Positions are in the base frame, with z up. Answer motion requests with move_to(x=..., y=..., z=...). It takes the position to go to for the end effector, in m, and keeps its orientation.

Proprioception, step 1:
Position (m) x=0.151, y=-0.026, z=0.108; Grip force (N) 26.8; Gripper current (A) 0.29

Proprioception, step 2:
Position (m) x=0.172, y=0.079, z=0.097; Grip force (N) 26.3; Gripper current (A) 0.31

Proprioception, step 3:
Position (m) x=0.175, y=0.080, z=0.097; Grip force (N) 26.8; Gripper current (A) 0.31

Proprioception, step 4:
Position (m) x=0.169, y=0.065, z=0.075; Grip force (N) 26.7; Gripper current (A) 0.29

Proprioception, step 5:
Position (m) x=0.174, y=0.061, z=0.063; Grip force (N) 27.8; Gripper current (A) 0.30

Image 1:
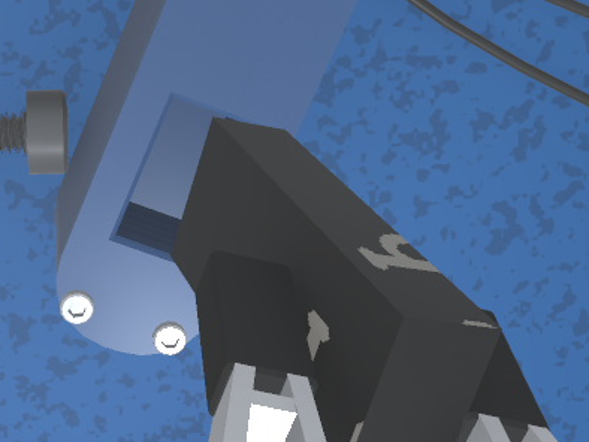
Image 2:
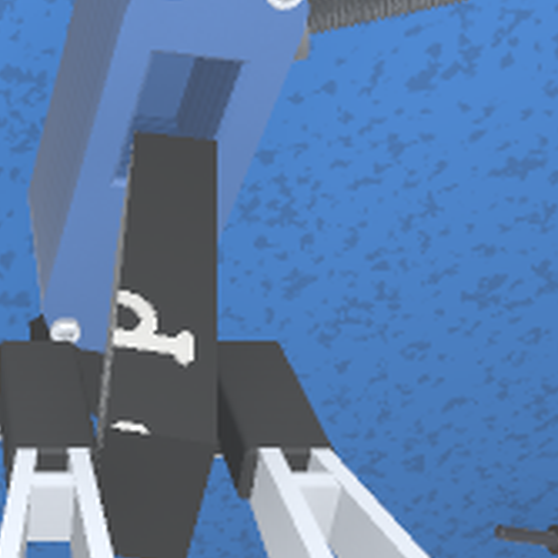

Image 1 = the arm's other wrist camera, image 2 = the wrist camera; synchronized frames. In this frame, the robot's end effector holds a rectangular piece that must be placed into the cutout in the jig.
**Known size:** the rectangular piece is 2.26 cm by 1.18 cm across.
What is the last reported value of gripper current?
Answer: 0.30 A
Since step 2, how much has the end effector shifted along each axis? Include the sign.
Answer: x=0.002, y=-0.018, z=-0.034
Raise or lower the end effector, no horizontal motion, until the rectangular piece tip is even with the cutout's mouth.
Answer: move_to(x=0.174, y=0.061, z=0.050)
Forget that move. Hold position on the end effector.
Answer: move_to(x=0.174, y=0.061, z=0.063)
